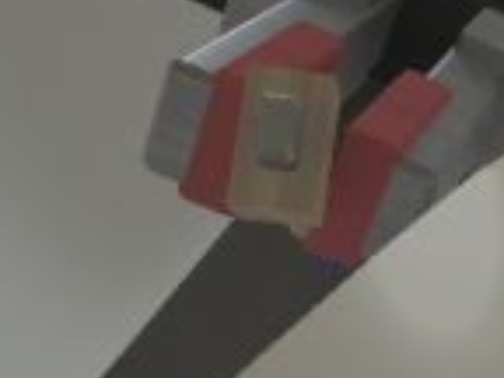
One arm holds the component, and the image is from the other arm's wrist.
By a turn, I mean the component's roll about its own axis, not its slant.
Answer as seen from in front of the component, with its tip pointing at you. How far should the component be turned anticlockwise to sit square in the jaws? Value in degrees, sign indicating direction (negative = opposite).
-18
